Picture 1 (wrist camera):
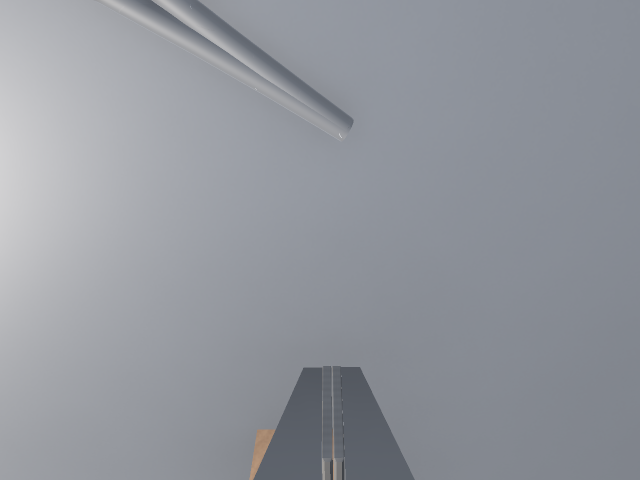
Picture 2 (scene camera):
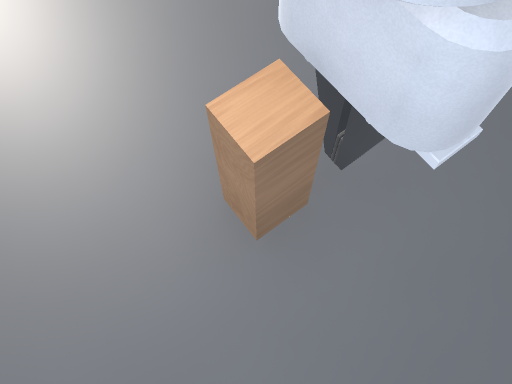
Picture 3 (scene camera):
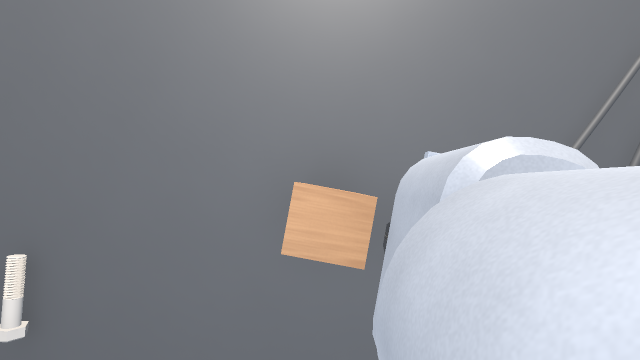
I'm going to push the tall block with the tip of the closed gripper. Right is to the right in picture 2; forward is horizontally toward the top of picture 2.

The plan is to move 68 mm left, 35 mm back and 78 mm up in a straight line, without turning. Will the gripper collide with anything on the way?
Yes.
